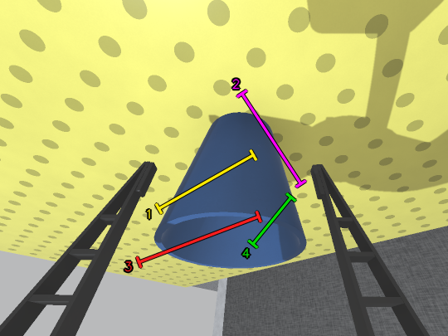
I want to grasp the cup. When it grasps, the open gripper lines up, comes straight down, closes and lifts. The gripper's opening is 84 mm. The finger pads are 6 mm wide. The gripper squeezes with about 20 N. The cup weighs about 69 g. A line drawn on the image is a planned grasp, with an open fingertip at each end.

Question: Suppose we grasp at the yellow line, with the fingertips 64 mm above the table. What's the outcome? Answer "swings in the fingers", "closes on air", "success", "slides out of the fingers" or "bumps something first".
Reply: slides out of the fingers
